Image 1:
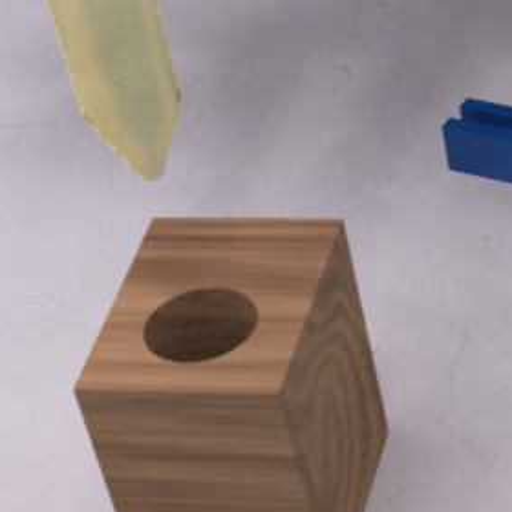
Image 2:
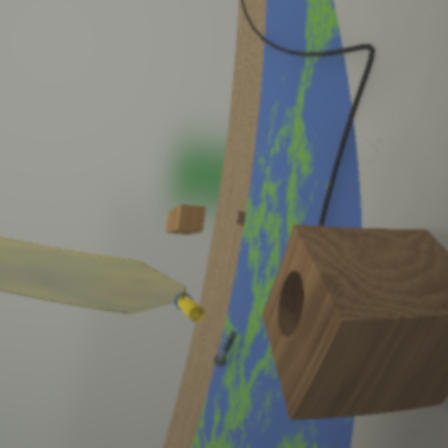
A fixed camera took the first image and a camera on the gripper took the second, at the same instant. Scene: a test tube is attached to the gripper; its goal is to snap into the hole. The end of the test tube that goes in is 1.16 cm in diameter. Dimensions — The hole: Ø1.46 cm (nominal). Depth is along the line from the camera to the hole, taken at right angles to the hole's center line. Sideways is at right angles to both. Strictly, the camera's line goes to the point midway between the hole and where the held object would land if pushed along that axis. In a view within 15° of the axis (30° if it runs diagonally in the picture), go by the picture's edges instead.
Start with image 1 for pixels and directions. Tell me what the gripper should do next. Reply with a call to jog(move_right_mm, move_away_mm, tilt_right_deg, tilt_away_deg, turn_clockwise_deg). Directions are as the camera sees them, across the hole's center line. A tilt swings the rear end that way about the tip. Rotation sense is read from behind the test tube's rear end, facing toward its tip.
jog(0.6, 0.4, 0, 0, 0)
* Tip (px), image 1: (152, 174)
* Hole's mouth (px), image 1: (200, 324)
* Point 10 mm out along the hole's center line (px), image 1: (182, 261)
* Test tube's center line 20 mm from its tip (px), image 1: (110, 27)
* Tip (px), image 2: (184, 293)
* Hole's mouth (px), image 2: (290, 303)
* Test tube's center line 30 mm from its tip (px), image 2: (40, 272)
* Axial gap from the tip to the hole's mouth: 24 mm
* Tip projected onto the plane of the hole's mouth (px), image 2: (290, 300)
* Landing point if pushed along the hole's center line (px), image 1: (196, 327)
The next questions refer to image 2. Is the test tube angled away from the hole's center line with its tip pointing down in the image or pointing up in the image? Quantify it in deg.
0°
